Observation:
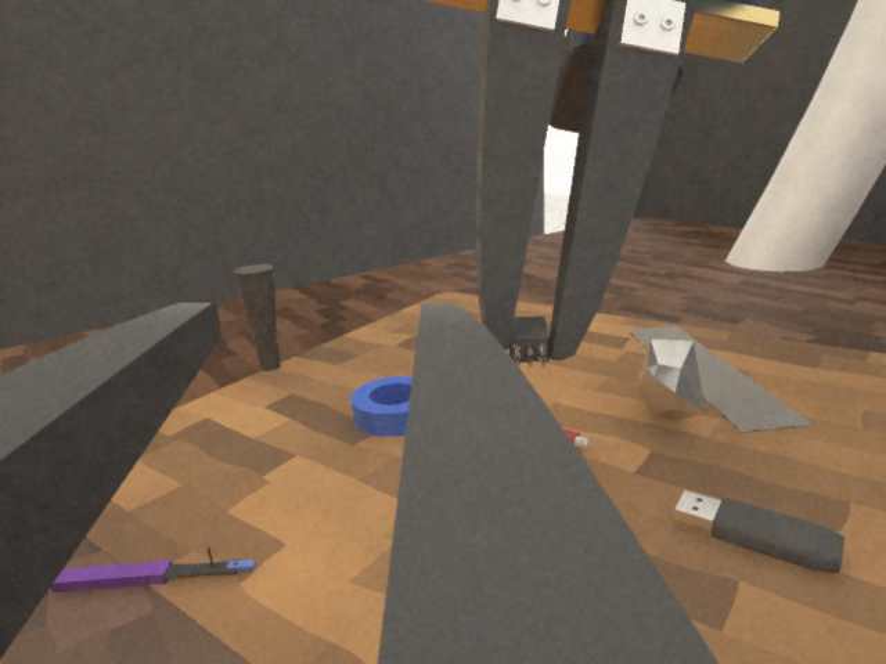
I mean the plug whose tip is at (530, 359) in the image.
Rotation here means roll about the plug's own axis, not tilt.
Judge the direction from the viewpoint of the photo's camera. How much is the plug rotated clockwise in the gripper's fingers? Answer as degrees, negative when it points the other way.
-14

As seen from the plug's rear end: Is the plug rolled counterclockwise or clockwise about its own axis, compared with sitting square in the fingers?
clockwise

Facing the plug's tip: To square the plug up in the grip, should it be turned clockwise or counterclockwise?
clockwise
